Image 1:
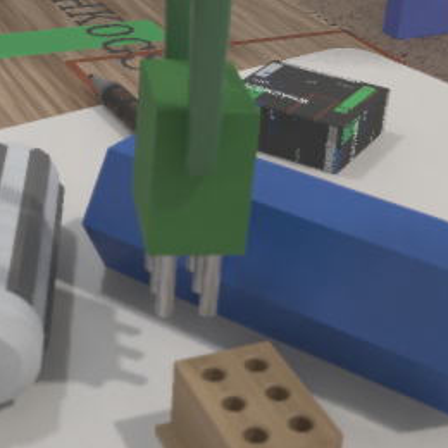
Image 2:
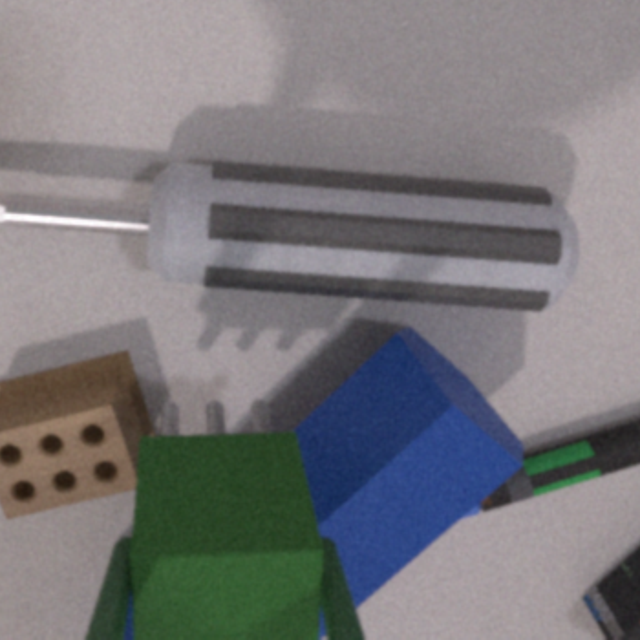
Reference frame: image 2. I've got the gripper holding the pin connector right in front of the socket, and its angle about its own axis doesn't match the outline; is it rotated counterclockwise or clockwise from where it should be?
It's rotated 14.7° clockwise from where it should be.
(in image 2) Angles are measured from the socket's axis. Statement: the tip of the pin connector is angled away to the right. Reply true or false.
false
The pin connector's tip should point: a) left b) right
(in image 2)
b
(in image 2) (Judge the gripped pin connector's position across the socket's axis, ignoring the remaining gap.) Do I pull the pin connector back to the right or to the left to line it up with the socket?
left
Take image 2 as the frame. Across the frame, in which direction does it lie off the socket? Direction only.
right
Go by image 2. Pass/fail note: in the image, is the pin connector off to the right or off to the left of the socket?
Off to the right
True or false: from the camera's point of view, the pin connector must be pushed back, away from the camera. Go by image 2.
True
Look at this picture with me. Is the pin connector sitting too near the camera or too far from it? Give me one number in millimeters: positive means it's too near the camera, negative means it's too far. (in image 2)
+13 mm
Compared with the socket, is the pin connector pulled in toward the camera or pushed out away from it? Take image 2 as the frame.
Pulled in
